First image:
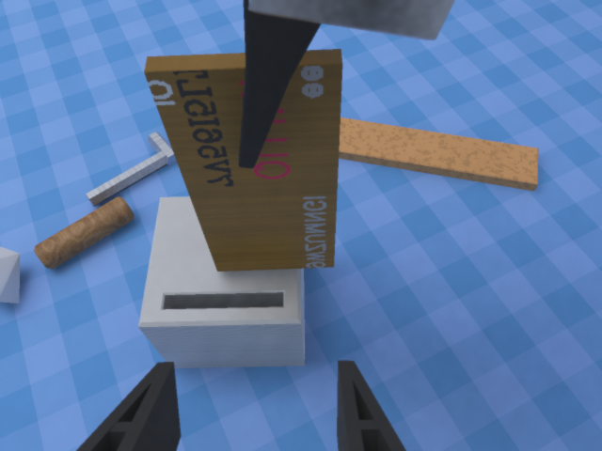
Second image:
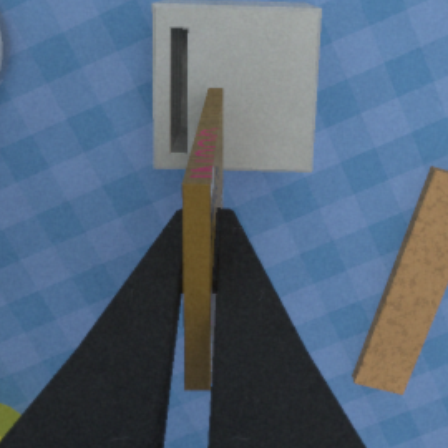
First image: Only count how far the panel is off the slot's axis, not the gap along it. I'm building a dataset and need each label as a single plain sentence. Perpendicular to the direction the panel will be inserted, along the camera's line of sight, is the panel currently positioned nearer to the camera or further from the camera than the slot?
It is positioned further from the camera.
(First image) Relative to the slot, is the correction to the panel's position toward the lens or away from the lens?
Toward the lens
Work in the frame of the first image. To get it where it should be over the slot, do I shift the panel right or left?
left
